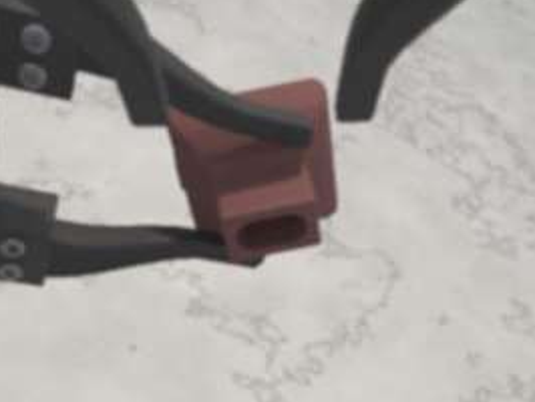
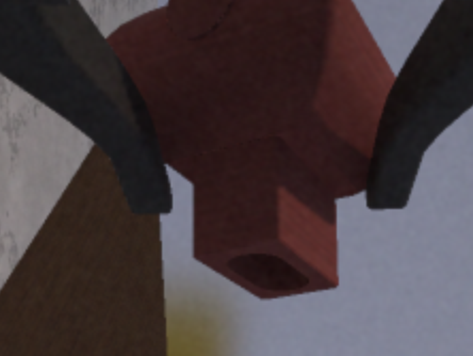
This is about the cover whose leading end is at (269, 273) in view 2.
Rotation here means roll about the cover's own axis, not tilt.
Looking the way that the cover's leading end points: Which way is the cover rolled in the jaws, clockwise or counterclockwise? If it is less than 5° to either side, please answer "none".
Clockwise
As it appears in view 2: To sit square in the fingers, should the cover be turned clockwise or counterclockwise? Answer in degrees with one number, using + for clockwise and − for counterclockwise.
26
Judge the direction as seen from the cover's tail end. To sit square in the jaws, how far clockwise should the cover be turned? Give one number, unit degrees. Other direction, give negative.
-26
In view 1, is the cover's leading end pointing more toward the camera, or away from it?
Toward
